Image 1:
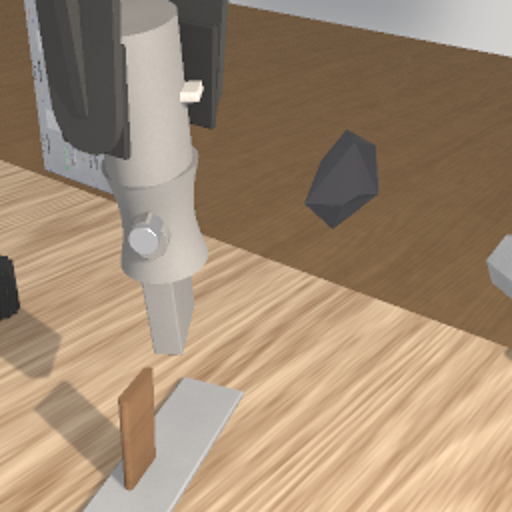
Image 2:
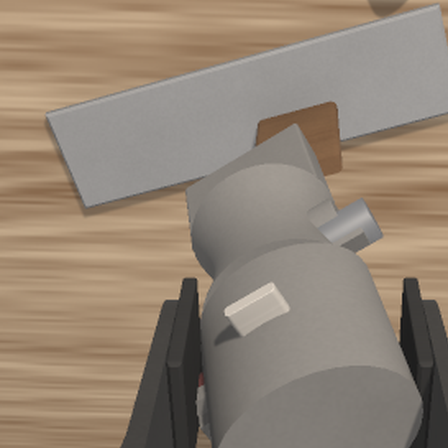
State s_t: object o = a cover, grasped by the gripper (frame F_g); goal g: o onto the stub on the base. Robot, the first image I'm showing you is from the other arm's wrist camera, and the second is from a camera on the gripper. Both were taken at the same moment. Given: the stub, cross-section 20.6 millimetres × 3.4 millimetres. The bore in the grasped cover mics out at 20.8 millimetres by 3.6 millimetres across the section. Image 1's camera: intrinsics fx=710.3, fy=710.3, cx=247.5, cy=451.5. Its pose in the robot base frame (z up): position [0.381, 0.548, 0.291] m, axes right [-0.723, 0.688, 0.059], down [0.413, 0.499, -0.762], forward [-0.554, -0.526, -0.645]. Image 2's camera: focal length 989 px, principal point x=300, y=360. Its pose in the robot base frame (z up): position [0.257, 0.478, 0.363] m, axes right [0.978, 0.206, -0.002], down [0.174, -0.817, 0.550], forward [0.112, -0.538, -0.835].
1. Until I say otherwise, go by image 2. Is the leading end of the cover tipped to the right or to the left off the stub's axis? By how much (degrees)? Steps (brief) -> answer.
Leading end at x=250, y=172
50 mm back along its center line: x=284, y=306
If it were straight, that would be at x=235, y=299
The difference has a component of 48.6 px to the right
At about 6.45 px/mm, that's 48.6 / 6.45 = 7.5 mm
Its rear end leans asin(7.5 / 50) = 9° that way, so its leading end points to the left
So: 9° left

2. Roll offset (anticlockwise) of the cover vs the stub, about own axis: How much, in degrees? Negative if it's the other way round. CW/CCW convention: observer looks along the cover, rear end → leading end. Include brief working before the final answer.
Across its leading end, its midline runs from x=195, y=205 to x=306, y=139
Matched to the stub, that would run from x=188, y=192 to x=312, y=152
So it's rolled about 14° anticlockwise
So: 14

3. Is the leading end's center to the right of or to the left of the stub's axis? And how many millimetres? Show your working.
Leading end at x=250, y=172, stub at x=296, y=176
Gap along the axis ≈ 19.3 mm
Pushed straight on, it lands at x=254, y=137
Its miss has a component of 44.5 px to the left
Scale that way ≈ 4.64 px/mm
Offset = 44.5 / 4.64 = 9.6 mm
So: 9.6 mm left

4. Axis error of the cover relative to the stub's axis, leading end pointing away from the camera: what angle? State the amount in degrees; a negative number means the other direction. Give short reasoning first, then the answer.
If it were straight, the cover would be seen about 23° from end-on
It's seen about 25° from end-on
Its rear end leans 25 - 23 = 2° further from the camera, so its leading end points nearer to the camera
So: -2

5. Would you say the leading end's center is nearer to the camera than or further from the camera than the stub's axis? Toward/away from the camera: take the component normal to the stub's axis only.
Nearer

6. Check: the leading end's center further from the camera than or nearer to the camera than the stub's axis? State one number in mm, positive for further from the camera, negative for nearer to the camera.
-8.2

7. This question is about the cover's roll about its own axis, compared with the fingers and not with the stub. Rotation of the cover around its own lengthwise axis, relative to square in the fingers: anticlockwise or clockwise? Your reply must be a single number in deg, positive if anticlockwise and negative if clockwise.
29

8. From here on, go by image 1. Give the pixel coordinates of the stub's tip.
x=136, y=383

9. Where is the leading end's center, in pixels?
x=175, y=328

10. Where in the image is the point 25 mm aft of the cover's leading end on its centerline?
x=164, y=254

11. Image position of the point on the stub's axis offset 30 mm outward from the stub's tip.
x=131, y=297

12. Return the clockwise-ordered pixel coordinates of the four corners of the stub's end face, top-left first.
x=144, y=366, x=154, y=368, x=126, y=402, x=116, y=399

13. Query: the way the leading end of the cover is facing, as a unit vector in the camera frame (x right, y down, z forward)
[0.05, 0.69, 0.72]

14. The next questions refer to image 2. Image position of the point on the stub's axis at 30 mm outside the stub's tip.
x=295, y=237

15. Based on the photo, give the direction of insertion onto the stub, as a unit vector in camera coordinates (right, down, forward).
[0.00, -0.55, 0.84]

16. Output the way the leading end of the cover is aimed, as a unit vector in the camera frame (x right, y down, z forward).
[-0.15, -0.57, 0.81]

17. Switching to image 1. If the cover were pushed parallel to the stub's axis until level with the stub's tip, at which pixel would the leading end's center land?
x=175, y=381

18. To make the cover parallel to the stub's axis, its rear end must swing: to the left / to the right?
Right

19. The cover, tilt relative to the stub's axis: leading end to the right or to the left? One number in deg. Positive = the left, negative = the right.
-7
